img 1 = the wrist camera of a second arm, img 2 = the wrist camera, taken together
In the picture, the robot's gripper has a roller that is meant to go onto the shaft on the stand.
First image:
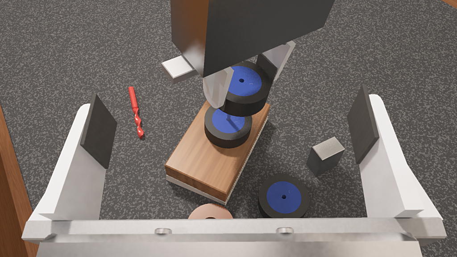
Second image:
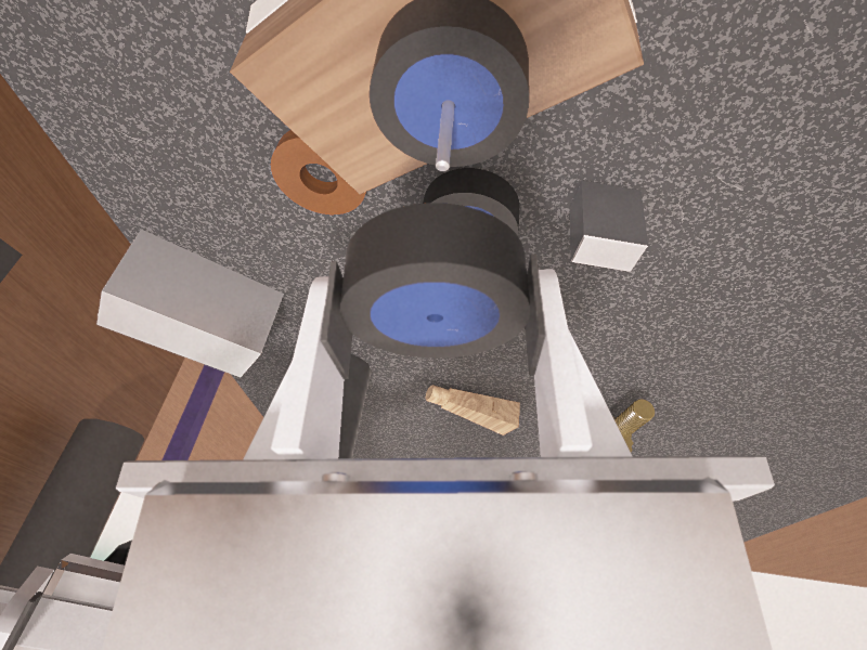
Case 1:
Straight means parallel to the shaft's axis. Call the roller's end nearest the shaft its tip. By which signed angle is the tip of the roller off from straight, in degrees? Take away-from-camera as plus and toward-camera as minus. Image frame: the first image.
-3°
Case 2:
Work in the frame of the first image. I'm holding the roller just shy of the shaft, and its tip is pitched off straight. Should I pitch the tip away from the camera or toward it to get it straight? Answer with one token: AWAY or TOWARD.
AWAY
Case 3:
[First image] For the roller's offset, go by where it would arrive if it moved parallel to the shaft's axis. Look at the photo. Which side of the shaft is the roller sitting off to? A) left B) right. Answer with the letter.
B
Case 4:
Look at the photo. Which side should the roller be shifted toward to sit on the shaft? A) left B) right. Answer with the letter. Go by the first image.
A
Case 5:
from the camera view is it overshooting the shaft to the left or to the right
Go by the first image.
to the right
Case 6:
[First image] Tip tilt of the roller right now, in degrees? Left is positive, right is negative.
+3°
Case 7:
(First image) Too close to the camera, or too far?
Too close.
